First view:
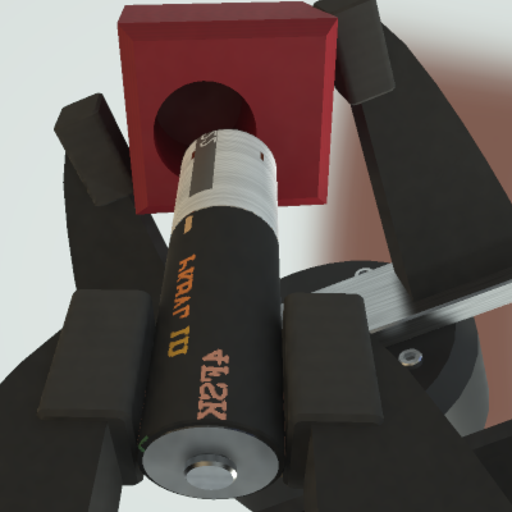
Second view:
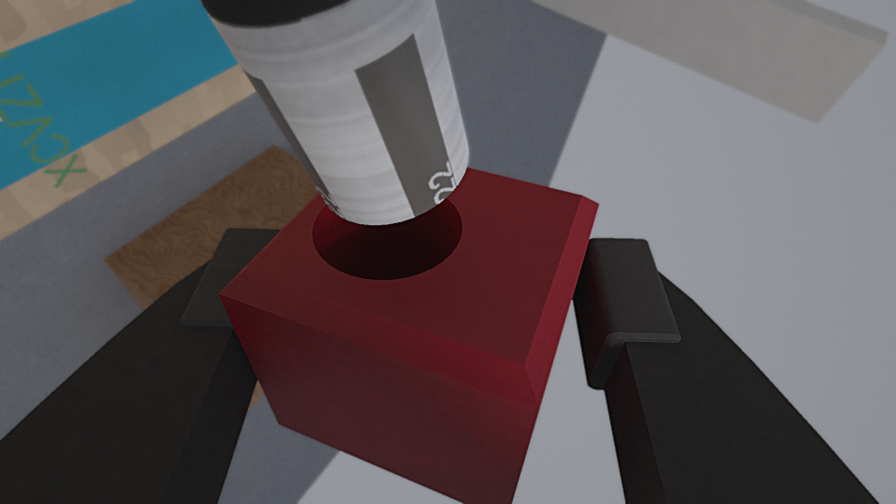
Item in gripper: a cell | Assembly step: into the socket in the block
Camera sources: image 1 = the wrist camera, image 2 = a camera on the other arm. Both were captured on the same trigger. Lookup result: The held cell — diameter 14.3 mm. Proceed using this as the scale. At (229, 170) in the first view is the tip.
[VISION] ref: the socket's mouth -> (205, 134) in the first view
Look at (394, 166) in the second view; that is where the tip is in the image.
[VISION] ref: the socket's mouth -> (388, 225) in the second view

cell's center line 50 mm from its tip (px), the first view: (210, 465)
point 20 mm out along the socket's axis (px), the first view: (215, 174)
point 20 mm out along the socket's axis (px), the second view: (372, 47)
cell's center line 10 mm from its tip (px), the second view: (356, 75)
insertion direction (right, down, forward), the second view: [-0.02, 0.72, 0.69]
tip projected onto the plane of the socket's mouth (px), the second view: (399, 247)
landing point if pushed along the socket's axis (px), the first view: (222, 150)
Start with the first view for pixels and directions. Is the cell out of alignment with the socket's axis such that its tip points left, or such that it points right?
right
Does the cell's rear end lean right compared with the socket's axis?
no
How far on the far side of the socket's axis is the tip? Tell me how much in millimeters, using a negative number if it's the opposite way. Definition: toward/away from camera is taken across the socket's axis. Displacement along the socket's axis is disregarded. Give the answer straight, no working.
3
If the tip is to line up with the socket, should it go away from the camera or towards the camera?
towards
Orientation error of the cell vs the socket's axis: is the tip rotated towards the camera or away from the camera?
towards
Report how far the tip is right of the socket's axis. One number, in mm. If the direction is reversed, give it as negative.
2
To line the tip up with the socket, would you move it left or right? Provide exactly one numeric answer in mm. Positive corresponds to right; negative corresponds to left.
-2
